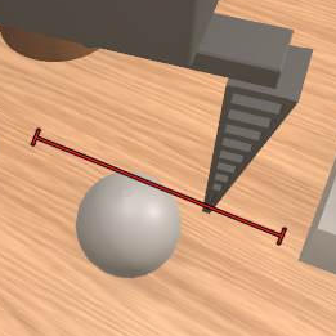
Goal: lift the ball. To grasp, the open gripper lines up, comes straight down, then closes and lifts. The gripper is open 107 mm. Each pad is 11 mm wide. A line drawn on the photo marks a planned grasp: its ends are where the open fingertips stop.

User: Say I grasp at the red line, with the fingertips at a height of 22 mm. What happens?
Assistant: A finger catches its edge, and pushes it aside.
